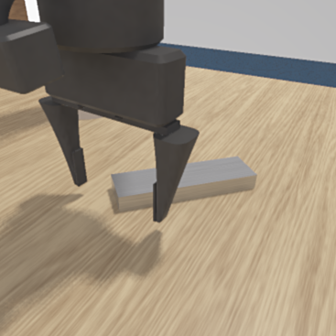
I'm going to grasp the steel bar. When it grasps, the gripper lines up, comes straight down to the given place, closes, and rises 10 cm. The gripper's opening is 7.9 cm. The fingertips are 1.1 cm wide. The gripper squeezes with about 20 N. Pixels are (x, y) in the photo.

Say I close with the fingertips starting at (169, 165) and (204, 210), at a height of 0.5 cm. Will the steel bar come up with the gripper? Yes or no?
Yes
